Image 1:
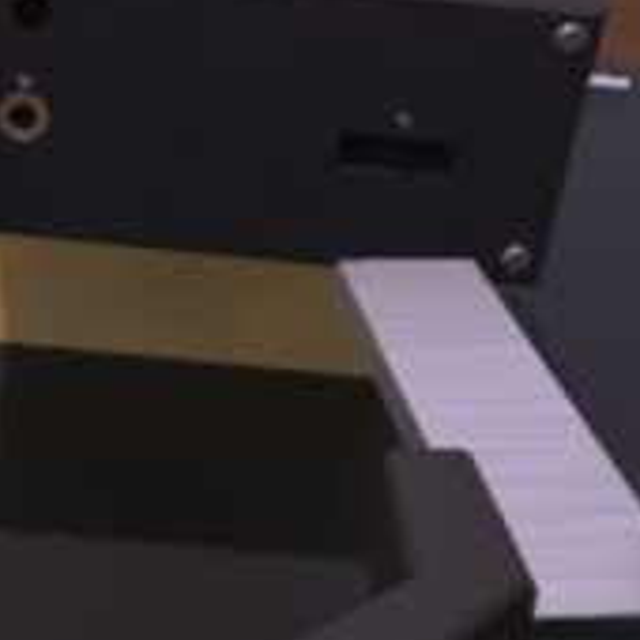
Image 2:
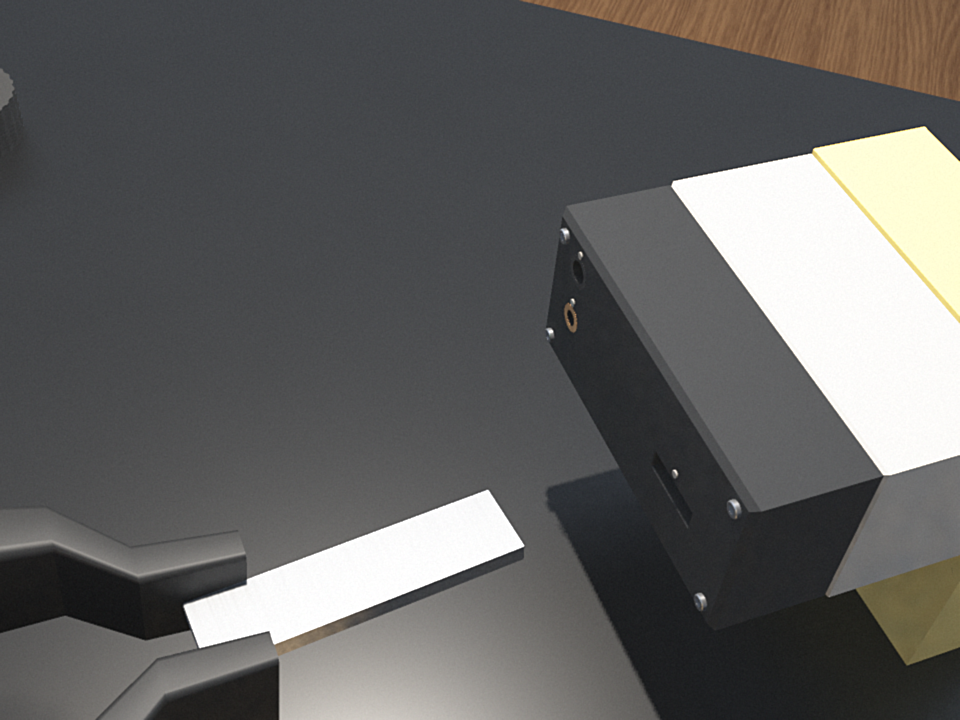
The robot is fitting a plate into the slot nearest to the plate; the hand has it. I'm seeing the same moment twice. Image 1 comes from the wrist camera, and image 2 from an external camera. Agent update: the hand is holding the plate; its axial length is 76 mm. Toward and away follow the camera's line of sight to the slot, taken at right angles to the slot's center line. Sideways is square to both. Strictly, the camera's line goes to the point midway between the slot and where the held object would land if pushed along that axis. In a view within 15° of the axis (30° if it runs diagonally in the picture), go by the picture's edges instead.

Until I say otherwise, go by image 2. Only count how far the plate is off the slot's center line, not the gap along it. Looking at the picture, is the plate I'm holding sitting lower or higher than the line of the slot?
higher
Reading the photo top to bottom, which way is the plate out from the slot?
Toward the top
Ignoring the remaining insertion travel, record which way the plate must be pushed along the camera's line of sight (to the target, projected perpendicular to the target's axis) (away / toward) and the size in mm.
Toward, 6.2 mm
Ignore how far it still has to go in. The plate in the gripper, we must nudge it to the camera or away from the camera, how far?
To the camera, 6.2 mm.
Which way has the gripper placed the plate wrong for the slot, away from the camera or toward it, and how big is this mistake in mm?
Away from the camera, 6.2 mm.
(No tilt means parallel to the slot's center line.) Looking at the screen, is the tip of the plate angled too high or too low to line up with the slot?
Too high
